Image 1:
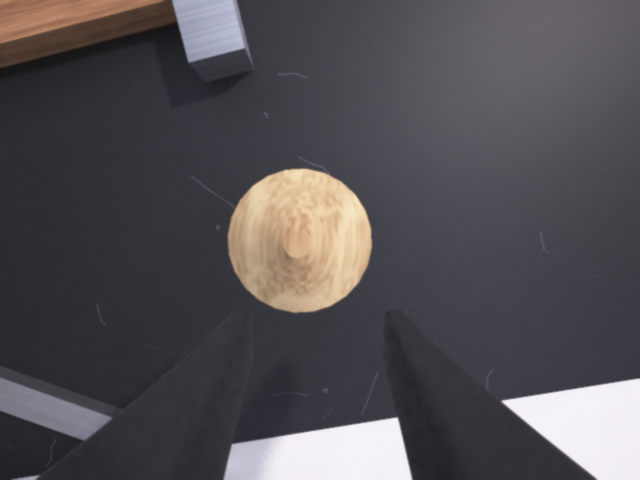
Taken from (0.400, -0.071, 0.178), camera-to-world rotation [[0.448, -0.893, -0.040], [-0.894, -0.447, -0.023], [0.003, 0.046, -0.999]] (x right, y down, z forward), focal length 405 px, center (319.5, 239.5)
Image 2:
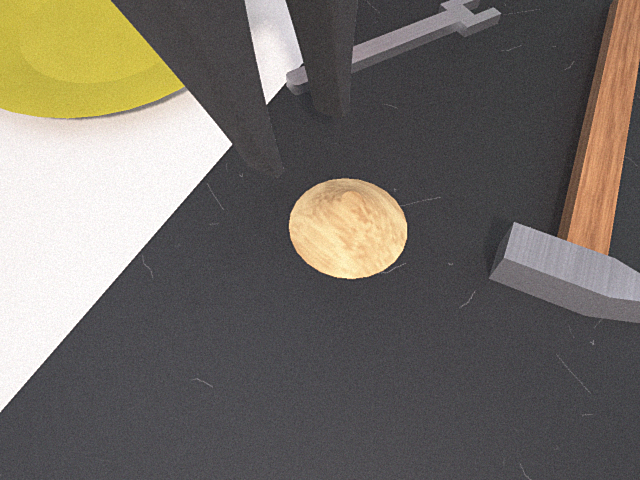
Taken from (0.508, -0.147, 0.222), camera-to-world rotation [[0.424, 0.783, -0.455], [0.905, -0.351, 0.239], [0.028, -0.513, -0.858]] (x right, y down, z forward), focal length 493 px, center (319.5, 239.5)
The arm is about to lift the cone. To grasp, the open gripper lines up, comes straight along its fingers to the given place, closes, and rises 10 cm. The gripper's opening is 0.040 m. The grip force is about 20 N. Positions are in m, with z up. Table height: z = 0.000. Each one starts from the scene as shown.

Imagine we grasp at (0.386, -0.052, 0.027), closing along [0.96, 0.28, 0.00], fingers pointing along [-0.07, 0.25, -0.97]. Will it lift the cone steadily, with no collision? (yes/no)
no

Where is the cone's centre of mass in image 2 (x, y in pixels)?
(349, 218)

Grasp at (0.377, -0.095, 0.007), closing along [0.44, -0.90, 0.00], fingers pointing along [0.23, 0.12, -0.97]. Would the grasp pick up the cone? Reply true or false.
false
